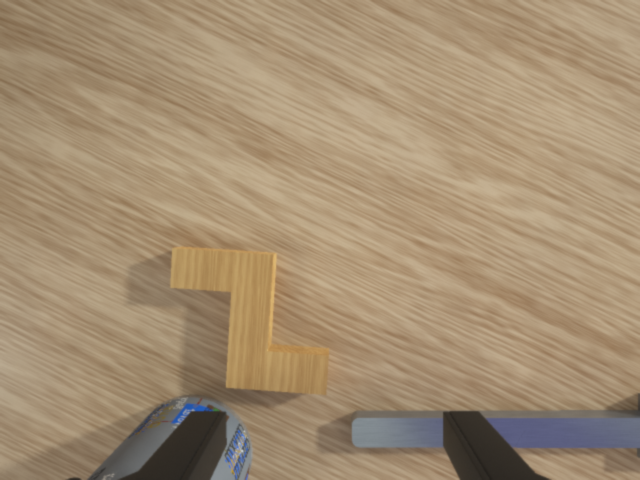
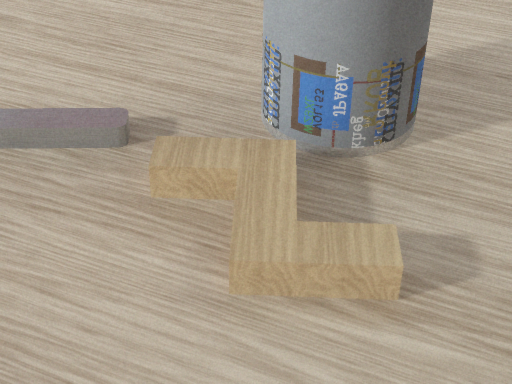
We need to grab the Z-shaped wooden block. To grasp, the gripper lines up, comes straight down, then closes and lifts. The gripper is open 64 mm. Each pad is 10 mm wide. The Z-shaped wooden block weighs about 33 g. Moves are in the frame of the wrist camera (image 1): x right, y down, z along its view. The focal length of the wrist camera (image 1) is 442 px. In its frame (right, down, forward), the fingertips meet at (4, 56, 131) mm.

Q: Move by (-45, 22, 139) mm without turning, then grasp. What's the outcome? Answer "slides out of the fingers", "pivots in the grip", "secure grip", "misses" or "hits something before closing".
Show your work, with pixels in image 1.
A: Open fingertips: (201, 367) and (306, 367)
Their height above the table: 5 mm
Way in: a finger hits the Z-shaped wooden block at (307, 365).
Answer: hits something before closing

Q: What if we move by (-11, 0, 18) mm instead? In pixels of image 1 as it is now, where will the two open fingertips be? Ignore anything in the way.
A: (206, 404) and (394, 405)

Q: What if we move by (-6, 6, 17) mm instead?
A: (221, 425) and (411, 425)

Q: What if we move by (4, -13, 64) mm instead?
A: (265, 337) and (410, 337)

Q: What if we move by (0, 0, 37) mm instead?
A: (247, 386) and (415, 386)
